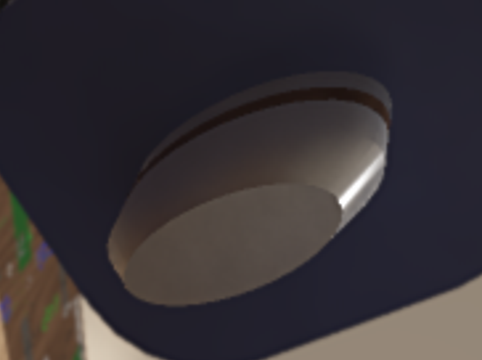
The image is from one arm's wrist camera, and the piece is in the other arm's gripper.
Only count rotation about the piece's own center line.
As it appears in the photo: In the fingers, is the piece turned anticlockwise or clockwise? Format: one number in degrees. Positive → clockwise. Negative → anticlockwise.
-27
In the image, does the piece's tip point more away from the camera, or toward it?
toward
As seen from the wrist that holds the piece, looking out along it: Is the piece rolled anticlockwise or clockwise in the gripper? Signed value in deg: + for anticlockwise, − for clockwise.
-27
